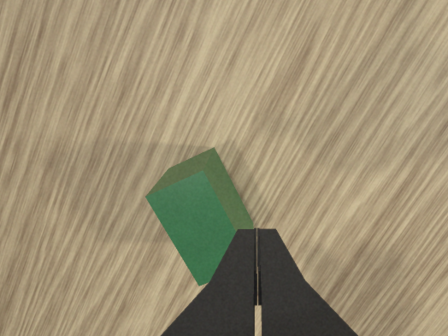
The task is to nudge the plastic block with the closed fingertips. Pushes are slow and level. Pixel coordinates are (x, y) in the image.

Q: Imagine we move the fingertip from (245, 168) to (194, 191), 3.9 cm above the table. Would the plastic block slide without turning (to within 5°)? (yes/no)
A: no
